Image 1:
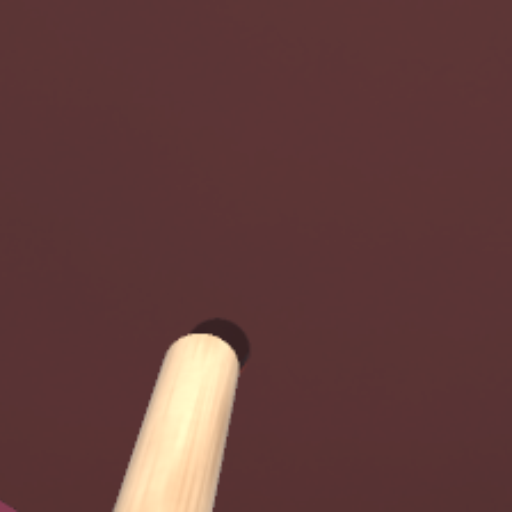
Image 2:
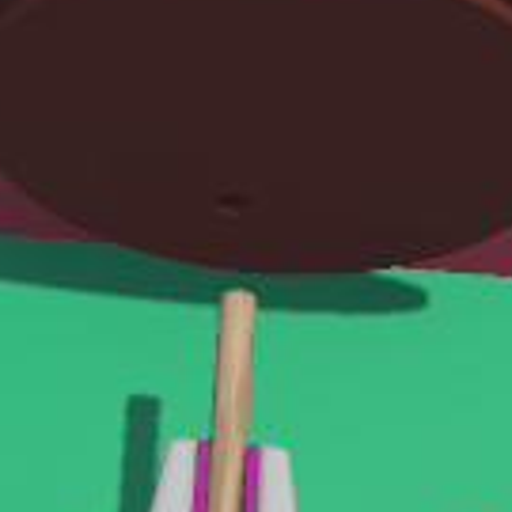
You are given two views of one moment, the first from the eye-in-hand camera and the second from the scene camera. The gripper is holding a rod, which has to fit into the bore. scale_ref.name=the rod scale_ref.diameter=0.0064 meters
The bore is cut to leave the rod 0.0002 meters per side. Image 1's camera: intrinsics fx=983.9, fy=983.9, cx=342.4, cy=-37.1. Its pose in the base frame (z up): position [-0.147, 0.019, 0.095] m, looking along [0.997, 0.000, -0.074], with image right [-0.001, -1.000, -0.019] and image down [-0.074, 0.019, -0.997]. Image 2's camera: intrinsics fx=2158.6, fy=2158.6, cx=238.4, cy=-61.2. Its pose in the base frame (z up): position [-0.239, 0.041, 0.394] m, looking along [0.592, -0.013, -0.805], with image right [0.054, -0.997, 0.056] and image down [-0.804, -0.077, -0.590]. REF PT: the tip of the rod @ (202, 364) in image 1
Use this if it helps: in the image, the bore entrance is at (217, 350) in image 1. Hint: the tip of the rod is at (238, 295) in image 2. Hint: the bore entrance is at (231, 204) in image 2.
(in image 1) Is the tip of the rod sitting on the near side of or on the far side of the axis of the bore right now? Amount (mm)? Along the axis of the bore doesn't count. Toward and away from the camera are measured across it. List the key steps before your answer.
Image 1: leading end at (202, 364), bore at (217, 350)
Image 2: leading end at (238, 295), bore at (231, 204)
Let g be the gap along the axis, d the offset away from image 1's camera, and s the offset to the right in image 1
s ≈ -1.0 mm
In image 1 it looks 1.4 mm out along the axis: 0.45 g + 0.89 d + 0.01 s = 1.4
In image 2 it looks 15.5 mm out along the axis: 0.87 g + 0.46 d + 0.16 s = 15.5
Solving: g = 23.4 mm, d = -10.3 mm
Answer: Near side, 10.3 mm
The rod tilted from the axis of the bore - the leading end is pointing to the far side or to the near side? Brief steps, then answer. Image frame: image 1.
Leading end at (202, 364)
10 mm back along its center line: (182, 439)
If it were straight, that would be at (181, 429)
The difference has a component of 9.5 px to the far side
At about 13.0 px/mm, that's 9.5 / 13.0 = 0.7 mm
Its rear end leans asin(0.7 / 10) = 4° that way, so its leading end points to the near side
Answer: Near side
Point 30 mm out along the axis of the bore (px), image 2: (220, 354)
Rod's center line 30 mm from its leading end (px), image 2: (226, 464)
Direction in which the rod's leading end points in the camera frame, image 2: [0.06, -0.85, 0.53]
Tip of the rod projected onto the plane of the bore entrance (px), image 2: (246, 178)
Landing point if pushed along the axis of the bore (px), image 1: (234, 260)
